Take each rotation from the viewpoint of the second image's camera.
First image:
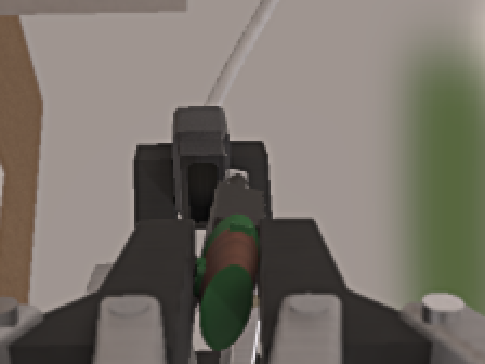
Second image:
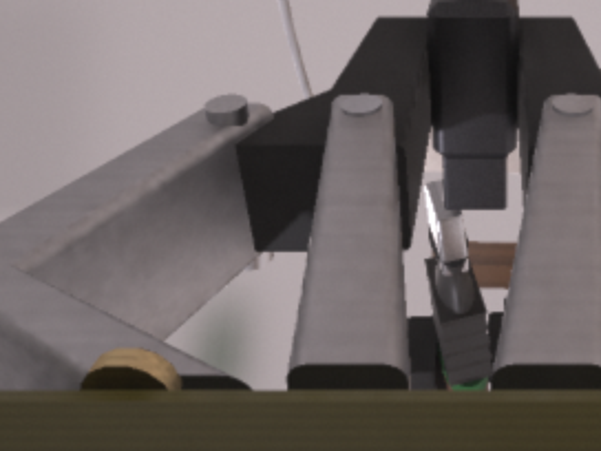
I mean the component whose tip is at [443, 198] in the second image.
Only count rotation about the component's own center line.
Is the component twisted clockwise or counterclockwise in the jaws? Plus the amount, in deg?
14° counterclockwise
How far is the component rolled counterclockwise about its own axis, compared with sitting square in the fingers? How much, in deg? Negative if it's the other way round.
14
